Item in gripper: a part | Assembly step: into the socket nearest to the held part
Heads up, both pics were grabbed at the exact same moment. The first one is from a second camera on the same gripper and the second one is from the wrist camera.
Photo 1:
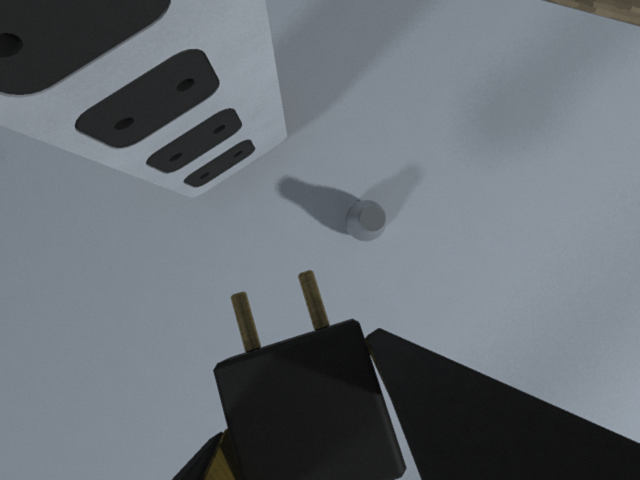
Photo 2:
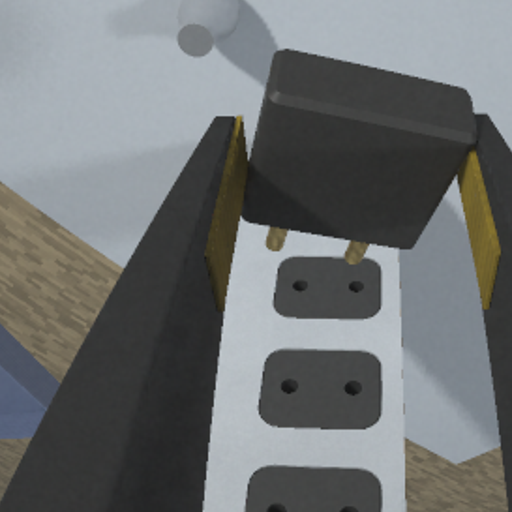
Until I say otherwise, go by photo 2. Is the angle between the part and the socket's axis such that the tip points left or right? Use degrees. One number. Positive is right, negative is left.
-14
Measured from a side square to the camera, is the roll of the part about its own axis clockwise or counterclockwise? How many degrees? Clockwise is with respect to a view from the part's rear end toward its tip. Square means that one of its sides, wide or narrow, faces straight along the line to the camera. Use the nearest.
15° counterclockwise
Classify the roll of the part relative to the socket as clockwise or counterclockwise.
Counterclockwise
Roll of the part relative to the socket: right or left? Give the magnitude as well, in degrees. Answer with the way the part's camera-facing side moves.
2° right
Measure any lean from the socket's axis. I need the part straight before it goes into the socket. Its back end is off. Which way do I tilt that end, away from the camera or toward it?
Away from the camera.
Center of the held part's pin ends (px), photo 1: [271, 282]
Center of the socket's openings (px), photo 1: [155, 104]
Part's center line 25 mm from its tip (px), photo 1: [298, 375]
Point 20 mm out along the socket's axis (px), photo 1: [197, 167]
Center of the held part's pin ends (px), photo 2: [313, 251]
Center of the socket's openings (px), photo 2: [321, 387]
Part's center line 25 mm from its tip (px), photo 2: [339, 186]
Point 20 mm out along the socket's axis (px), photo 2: [318, 347]
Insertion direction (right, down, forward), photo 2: [0.01, 0.79, 0.61]
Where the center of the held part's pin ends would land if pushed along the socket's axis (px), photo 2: [323, 384]
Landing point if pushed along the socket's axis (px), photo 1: [154, 106]
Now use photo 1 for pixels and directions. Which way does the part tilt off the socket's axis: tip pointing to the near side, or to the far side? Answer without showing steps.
Far side
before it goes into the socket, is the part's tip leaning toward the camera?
no
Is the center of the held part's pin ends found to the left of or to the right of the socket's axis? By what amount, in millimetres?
0.4 mm left
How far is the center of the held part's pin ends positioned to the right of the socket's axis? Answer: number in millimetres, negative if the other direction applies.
-0.4
